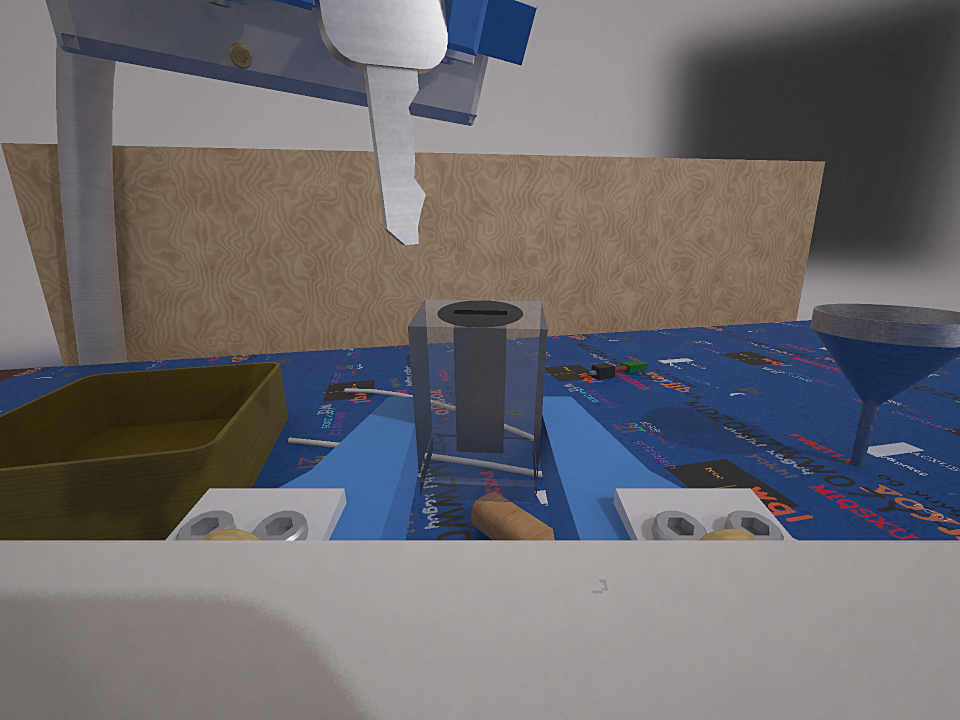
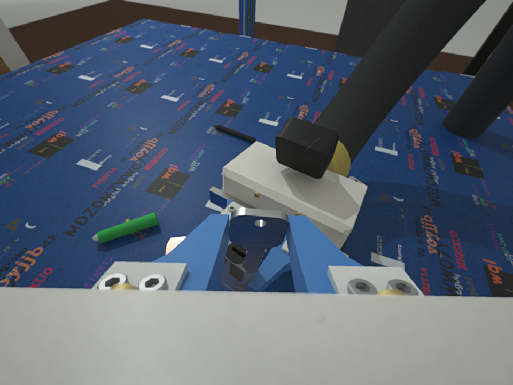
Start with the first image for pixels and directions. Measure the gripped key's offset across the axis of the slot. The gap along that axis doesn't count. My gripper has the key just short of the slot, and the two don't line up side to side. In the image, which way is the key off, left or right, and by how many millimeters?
Left, 12.0 mm

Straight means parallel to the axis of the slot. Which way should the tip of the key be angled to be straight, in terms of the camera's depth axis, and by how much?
Away from the camera, 6°

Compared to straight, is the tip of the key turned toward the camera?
Yes

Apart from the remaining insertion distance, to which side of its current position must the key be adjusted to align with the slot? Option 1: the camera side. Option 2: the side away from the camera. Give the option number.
1

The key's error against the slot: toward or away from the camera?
Away

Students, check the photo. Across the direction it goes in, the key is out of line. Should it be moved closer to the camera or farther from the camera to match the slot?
Closer

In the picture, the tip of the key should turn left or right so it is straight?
left

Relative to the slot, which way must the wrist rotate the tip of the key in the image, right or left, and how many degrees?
Left, 3 degrees

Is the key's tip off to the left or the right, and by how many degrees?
The right, 3°
